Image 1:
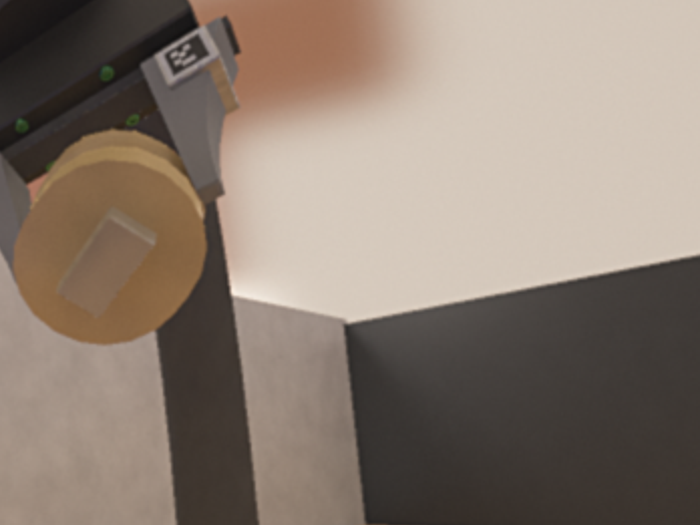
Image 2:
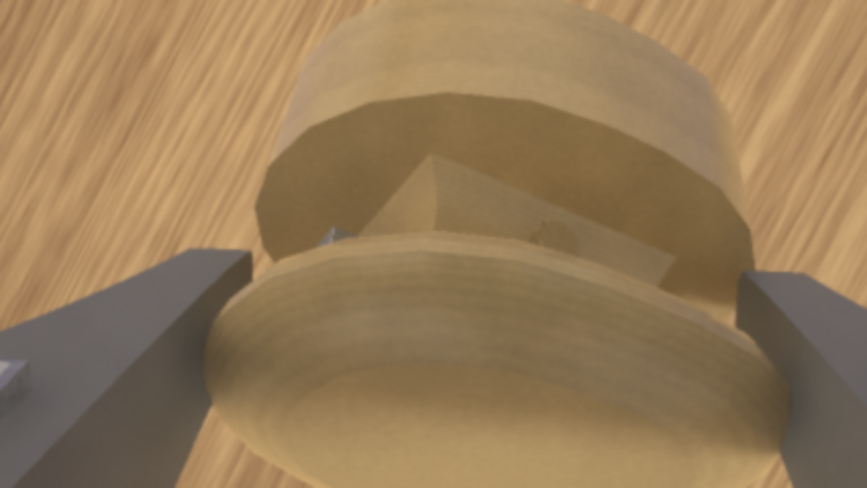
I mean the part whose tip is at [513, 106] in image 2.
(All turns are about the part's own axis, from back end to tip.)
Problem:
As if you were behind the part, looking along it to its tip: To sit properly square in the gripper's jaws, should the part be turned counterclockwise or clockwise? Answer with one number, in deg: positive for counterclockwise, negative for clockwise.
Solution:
29
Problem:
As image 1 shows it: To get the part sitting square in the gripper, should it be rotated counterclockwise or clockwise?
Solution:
clockwise
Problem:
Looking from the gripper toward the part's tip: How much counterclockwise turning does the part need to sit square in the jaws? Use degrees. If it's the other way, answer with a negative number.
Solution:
29
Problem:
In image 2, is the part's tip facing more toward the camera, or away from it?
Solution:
away
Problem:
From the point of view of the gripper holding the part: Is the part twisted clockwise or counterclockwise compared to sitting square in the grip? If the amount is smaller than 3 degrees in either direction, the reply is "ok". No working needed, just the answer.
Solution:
clockwise
